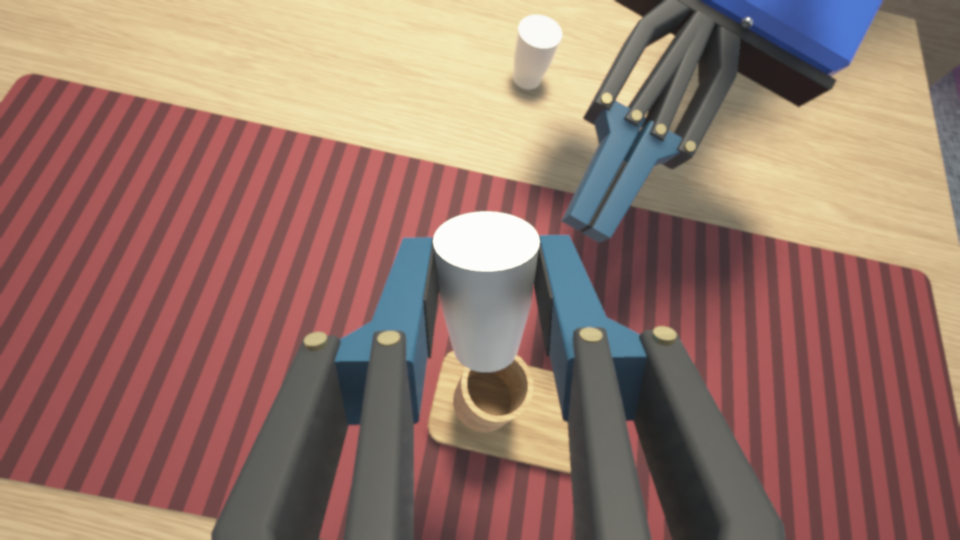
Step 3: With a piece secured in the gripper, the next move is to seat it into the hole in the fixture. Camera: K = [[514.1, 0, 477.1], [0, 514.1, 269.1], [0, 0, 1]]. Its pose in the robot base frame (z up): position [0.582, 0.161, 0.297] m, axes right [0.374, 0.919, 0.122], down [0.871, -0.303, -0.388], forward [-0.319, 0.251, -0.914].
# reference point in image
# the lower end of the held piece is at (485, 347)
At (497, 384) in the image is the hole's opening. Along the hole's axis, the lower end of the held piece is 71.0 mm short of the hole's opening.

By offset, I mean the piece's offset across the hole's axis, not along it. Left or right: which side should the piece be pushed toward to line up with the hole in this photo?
right
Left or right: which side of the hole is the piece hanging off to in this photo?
left
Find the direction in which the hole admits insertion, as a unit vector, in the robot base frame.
[0.00, 0.00, -1.00]
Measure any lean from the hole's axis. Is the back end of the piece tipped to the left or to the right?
left
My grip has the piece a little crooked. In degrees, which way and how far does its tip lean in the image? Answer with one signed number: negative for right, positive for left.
-6°
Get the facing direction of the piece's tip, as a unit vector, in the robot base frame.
[0.50, -0.09, -0.86]
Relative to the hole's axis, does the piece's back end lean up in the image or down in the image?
Up
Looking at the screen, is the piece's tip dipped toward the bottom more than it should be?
Yes
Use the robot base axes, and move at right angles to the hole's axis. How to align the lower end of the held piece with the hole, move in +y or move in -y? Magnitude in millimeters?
+y, 15 mm
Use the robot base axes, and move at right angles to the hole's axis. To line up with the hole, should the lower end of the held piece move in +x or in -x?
+x
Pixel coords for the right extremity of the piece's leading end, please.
(517, 346)
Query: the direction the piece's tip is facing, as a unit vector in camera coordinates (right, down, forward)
[0.00, 0.80, 0.60]
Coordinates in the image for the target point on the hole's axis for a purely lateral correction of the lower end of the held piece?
(530, 345)
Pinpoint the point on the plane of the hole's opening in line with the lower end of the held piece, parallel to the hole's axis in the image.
(464, 385)
